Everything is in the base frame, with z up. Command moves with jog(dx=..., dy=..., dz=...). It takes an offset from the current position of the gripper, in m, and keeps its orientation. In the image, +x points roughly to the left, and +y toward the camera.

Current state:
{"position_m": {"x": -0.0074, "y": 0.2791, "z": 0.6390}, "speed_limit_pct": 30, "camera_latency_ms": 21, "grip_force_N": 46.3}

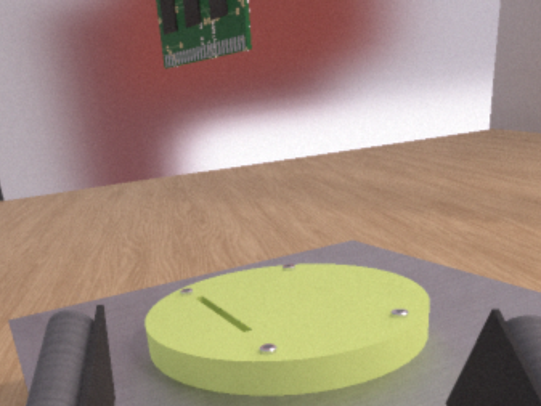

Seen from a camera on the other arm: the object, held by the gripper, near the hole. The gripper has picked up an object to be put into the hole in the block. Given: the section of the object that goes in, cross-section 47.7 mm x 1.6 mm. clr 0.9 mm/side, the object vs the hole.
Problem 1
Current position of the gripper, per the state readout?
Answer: {"x": -0.0074, "y": 0.2791, "z": 0.6390}
